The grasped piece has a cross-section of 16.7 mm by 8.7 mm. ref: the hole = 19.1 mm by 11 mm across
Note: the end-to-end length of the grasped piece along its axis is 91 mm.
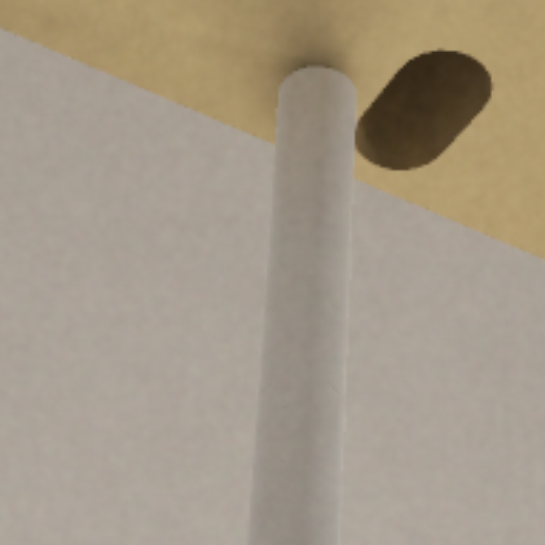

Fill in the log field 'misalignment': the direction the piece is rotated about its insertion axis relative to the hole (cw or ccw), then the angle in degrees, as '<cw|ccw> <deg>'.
ccw 28
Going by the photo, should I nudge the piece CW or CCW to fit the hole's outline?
Nudge it 28° CW.
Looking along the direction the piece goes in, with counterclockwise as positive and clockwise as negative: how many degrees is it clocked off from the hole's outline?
28°
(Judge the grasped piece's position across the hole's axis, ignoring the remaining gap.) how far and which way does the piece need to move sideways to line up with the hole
12 mm right
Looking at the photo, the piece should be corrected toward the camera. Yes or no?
Yes
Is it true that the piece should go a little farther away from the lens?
No
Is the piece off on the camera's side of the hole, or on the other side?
the other side
